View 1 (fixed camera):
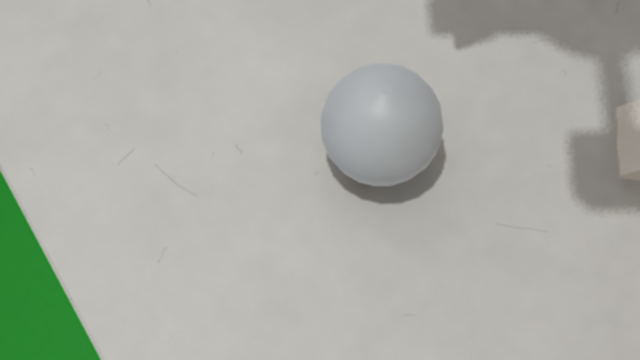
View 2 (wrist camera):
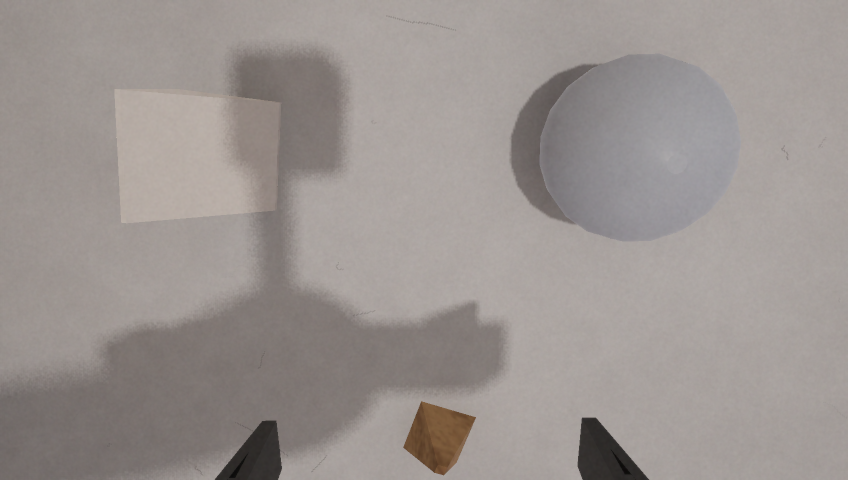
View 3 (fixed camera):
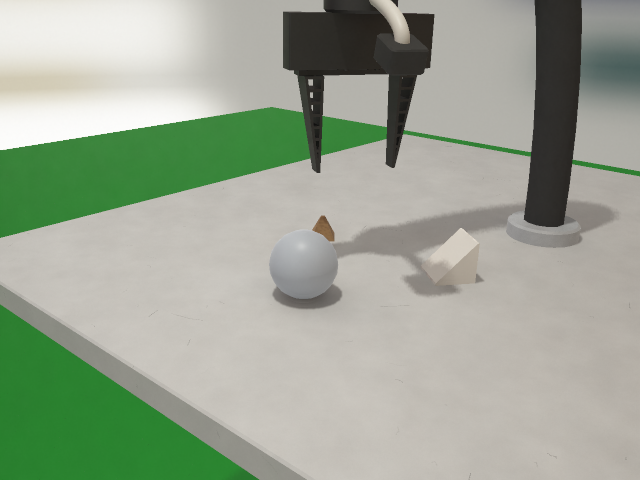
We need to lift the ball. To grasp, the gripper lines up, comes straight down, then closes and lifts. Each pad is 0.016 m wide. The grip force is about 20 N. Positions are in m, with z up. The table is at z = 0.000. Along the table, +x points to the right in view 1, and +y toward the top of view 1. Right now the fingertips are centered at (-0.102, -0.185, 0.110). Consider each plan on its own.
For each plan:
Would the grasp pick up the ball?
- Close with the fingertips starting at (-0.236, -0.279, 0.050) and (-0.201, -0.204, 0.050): No
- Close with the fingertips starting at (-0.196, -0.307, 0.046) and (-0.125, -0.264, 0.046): No
